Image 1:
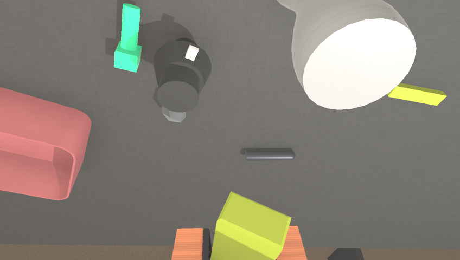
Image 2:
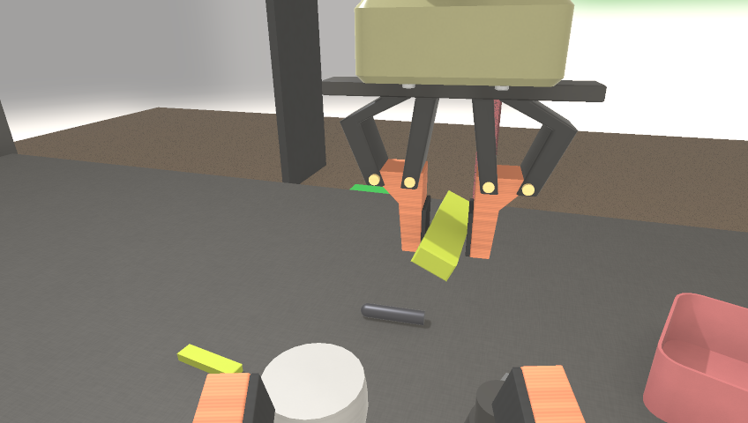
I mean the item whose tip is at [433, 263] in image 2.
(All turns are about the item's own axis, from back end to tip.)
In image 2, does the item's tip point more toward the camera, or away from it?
Toward
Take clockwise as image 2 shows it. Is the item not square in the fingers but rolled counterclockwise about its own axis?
No
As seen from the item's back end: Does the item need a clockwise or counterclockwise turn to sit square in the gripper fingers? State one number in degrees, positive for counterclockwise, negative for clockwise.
-25
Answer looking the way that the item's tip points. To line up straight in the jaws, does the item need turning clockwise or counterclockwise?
Clockwise
